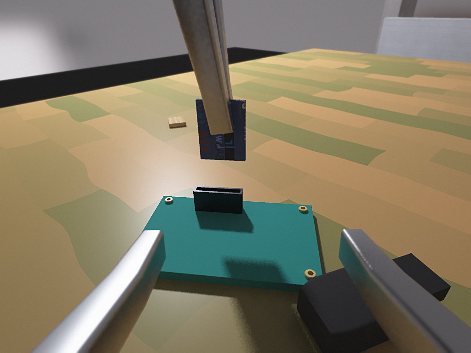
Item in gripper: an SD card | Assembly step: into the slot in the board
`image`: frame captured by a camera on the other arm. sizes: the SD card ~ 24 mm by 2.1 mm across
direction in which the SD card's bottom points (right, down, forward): [0.01, 0.86, 0.51]
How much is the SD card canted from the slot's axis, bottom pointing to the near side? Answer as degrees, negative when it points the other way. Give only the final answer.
0.0
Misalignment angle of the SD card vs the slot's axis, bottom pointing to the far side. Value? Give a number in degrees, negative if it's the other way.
0.0
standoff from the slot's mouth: 19.5 mm
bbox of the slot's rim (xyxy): [195, 186, 240, 192]
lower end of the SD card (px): (223, 159)
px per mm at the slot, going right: 1.8
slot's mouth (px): (218, 189)
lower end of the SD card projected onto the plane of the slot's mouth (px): (224, 190)
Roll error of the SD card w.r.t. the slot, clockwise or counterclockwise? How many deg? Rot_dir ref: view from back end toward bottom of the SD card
0.0°
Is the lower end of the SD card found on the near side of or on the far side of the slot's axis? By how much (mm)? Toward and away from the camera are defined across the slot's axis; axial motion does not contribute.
0.5 mm to the near side
